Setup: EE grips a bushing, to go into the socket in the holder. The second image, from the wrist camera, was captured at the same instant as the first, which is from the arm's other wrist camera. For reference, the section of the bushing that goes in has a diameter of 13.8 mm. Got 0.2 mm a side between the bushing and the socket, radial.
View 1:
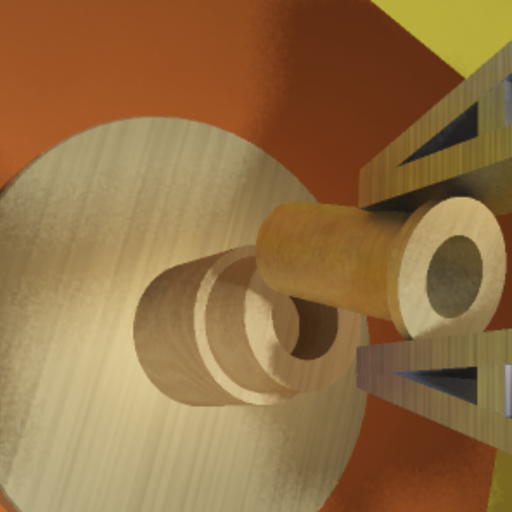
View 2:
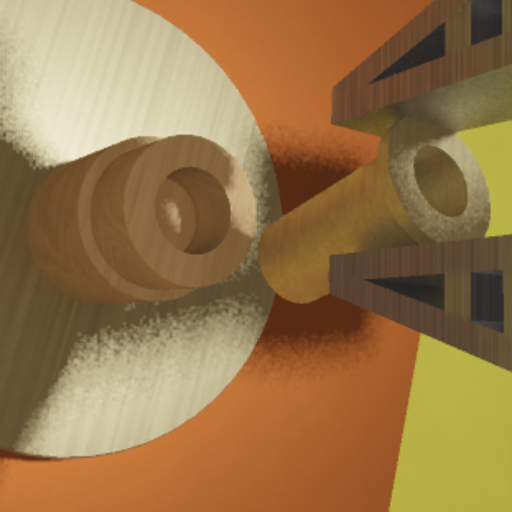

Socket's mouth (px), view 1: (306, 318)
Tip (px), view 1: (294, 248)
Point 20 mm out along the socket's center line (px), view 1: (390, 305)
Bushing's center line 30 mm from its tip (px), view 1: (445, 275)
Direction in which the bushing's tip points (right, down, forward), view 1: [-0.63, -0.21, 0.74]
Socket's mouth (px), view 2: (194, 210)
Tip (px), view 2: (293, 261)
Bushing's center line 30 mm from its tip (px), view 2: (432, 186)
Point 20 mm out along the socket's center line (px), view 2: (270, 194)
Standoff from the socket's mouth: 11 mm
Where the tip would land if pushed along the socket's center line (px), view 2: (251, 265)
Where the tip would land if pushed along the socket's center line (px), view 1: (250, 260)

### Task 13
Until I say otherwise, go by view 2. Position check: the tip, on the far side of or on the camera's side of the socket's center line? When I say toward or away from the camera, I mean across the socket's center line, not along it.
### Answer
Far side

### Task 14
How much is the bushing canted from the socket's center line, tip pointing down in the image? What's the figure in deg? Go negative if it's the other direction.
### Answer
15.2

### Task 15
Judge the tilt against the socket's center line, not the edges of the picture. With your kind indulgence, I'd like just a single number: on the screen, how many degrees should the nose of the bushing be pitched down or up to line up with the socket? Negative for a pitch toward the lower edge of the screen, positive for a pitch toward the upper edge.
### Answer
+15.2°

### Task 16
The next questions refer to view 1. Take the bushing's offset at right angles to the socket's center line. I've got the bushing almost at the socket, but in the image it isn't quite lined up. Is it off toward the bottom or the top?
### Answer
top

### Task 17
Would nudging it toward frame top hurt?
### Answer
Yes
